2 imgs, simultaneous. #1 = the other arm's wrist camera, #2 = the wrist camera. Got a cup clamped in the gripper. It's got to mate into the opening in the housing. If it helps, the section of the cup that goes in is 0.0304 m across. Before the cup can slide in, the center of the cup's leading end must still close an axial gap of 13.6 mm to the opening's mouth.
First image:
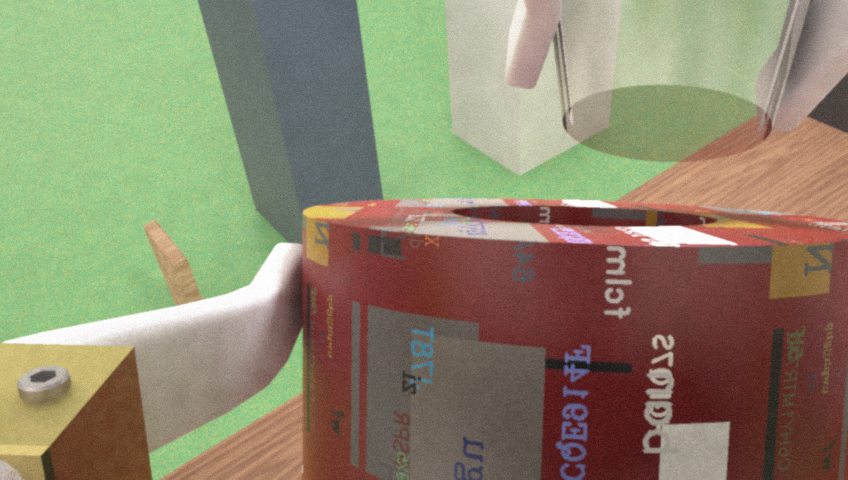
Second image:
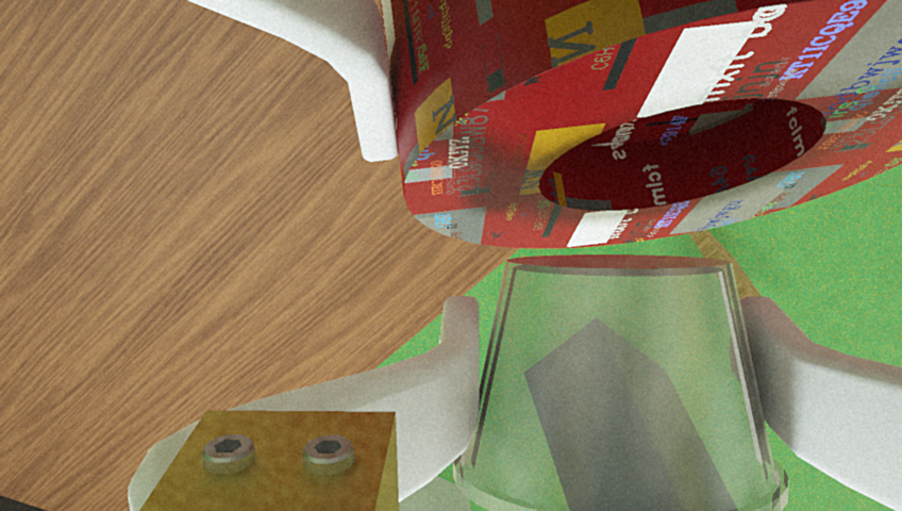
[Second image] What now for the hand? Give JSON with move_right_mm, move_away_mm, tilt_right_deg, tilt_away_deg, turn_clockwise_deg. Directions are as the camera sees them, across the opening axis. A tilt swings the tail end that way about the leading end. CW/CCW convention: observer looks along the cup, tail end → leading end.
{"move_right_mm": 11.0, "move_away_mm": 4.7, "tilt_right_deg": 12, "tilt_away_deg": -16, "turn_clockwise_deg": 0}
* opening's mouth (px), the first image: (579, 214)
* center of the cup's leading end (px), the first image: (662, 128)
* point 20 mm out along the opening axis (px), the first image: (584, 84)
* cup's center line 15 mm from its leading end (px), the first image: (670, 38)
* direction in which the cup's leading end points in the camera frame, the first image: [-0.14, 0.97, -0.22]
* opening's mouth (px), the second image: (677, 163)
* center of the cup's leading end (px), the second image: (615, 260)
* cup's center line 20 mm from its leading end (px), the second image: (614, 403)
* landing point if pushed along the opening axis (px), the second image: (598, 169)
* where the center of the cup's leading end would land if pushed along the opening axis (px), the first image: (658, 216)
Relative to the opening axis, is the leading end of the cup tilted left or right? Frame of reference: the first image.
left
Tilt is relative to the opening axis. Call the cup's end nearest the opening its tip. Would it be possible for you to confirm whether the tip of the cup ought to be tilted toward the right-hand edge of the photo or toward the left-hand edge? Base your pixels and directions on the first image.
It ought to be tilted toward the right-hand edge.
